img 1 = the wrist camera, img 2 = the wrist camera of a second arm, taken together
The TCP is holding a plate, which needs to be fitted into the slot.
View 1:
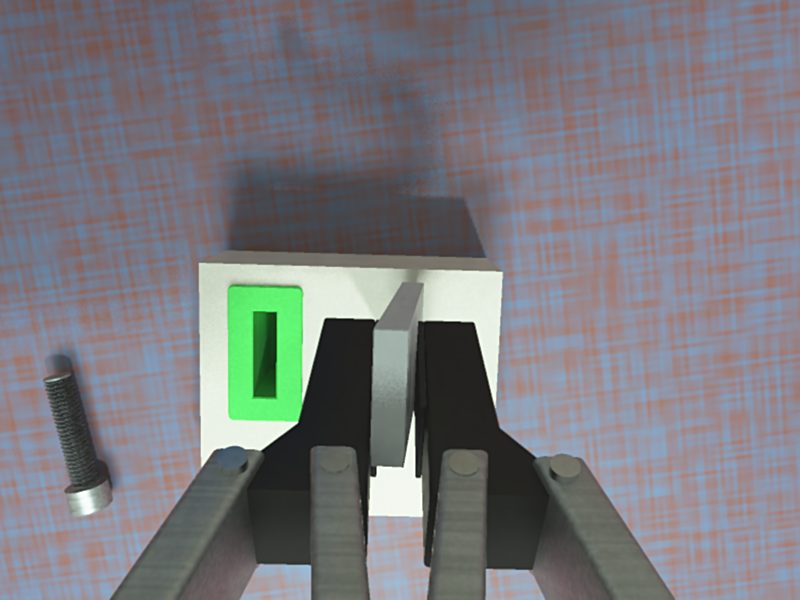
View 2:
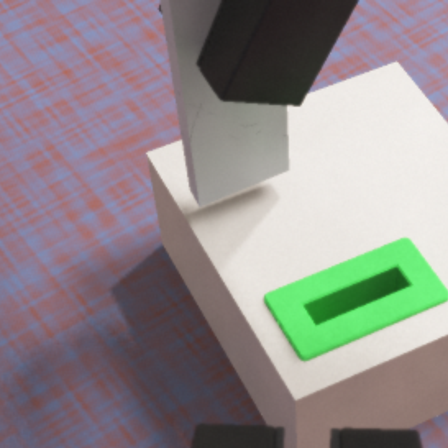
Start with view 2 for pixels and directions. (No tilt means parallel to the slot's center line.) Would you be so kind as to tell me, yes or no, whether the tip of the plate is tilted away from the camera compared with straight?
Yes
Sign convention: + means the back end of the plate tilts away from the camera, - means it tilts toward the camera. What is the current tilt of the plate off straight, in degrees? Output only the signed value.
-5
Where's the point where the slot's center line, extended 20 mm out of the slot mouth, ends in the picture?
(359, 231)
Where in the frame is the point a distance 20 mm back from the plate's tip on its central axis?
(234, 119)
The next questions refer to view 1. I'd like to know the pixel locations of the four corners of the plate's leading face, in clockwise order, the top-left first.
(402, 281), (424, 282), (420, 369), (399, 368)
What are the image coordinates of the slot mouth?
(264, 355)
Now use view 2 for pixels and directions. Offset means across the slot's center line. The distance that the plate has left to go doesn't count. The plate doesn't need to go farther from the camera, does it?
No, it doesn't.
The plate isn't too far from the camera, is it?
Yes, it is.
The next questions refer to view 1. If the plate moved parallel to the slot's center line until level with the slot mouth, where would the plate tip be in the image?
(411, 323)
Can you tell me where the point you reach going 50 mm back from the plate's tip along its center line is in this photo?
(398, 369)
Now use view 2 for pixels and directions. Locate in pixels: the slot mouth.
(356, 294)
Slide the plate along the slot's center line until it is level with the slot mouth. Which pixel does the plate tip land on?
(240, 193)
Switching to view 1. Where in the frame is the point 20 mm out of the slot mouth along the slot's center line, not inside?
(250, 375)
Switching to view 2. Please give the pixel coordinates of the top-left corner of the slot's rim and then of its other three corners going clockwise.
(302, 304), (396, 265), (410, 284), (315, 324)
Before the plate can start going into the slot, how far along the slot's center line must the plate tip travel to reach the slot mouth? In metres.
0.004 m
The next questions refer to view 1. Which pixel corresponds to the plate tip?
(411, 326)
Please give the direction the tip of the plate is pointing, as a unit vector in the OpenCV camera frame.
[0.06, -0.12, 0.99]
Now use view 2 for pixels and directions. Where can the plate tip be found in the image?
(239, 180)
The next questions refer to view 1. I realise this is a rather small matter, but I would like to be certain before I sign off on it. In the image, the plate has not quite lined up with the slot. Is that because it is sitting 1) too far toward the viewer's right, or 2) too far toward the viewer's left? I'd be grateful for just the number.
1
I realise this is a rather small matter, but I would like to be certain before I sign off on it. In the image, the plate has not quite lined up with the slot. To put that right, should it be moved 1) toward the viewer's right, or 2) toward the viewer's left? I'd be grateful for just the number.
2
